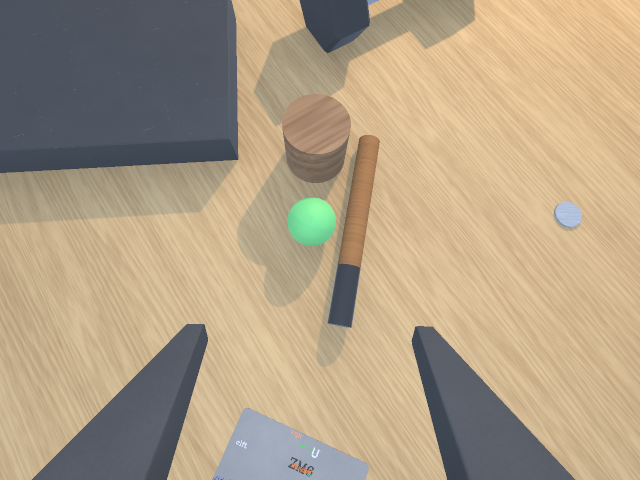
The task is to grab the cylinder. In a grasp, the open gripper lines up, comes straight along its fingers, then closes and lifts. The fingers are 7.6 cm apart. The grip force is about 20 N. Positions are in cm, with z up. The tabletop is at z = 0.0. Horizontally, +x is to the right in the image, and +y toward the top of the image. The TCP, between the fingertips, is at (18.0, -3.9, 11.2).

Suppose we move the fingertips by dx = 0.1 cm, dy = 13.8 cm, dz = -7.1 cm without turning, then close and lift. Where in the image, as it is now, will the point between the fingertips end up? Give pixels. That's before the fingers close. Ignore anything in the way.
(313, 120)

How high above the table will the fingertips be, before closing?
4.1 cm

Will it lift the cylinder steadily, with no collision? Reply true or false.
true
